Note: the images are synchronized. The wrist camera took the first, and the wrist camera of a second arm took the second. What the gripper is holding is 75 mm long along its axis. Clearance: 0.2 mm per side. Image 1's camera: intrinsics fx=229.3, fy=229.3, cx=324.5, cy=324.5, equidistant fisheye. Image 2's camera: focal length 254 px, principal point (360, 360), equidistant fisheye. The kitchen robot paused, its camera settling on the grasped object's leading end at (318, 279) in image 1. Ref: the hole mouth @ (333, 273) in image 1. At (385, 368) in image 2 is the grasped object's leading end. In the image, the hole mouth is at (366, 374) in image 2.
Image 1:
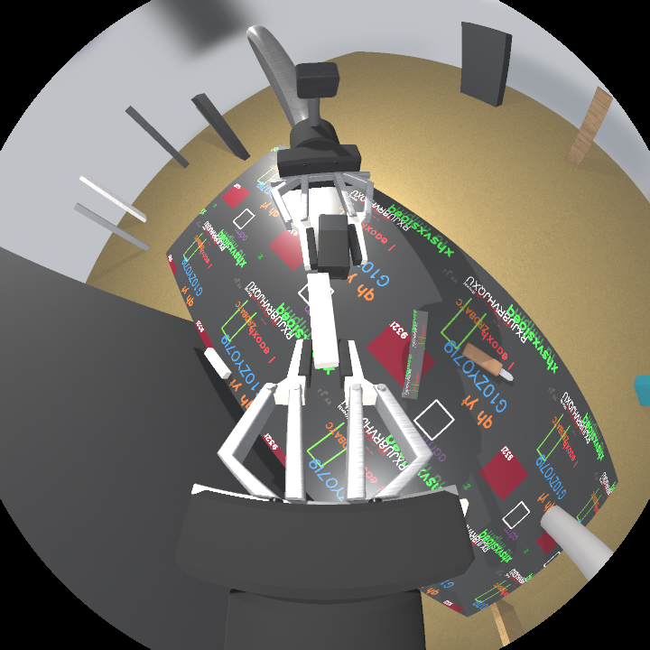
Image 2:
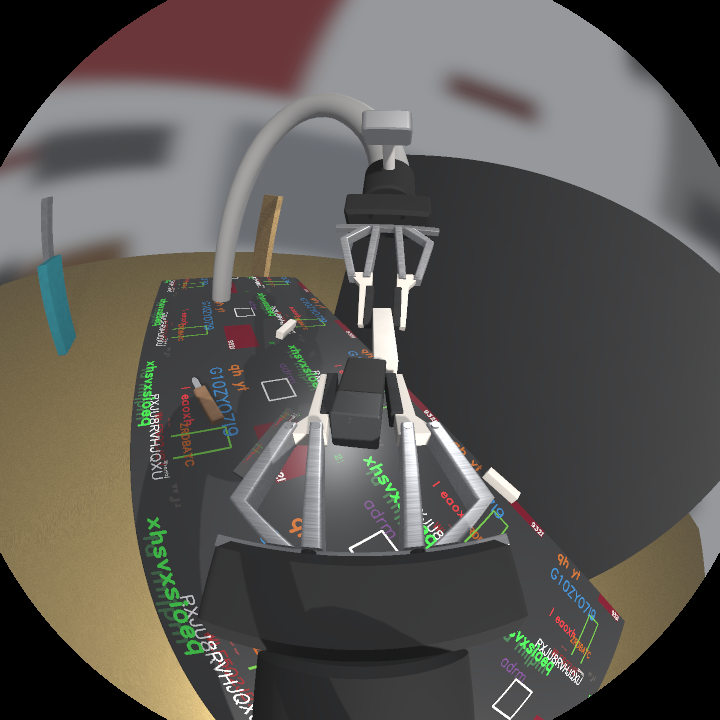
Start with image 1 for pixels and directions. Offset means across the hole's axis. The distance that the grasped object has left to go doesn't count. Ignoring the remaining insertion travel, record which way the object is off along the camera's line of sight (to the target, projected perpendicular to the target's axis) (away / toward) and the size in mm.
Toward, 1.9 mm
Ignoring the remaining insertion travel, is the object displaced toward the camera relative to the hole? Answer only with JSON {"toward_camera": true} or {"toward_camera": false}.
{"toward_camera": true}
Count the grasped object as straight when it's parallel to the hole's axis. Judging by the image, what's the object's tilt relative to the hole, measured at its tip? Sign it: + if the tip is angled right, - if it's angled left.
-6°
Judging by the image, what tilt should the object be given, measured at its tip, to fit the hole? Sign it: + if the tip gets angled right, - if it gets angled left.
6°
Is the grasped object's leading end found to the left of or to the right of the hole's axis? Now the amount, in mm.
Left, 13.1 mm
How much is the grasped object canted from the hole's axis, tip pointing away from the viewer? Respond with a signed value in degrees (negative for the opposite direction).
10
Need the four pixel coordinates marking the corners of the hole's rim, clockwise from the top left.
(322, 268), (344, 268), (342, 277), (323, 277)
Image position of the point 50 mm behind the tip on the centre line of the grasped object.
(323, 333)
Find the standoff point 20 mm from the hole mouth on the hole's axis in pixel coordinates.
(333, 294)
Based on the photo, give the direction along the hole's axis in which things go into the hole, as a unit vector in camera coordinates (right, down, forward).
[0.01, -0.98, 0.21]
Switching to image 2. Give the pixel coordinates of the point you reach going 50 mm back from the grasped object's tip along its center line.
(382, 330)
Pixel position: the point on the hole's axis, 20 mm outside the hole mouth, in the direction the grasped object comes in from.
(369, 360)
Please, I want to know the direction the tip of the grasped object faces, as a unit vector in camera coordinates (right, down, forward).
[-0.03, 0.65, -0.76]
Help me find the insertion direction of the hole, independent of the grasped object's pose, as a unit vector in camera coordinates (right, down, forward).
[-0.13, 0.51, -0.85]
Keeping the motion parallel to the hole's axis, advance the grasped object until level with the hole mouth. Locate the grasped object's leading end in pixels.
(384, 373)
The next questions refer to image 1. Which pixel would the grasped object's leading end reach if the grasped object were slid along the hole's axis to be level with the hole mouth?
(318, 272)
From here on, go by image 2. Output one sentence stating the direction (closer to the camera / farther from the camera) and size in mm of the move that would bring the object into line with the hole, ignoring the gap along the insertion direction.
Move it 2.9 mm farther from the camera.
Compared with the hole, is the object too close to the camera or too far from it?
Too close
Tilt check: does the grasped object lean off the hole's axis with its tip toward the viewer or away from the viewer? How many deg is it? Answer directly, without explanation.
Away, 10°
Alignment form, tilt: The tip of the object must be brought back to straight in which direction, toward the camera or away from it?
The tip must be brought back 10° toward the camera.
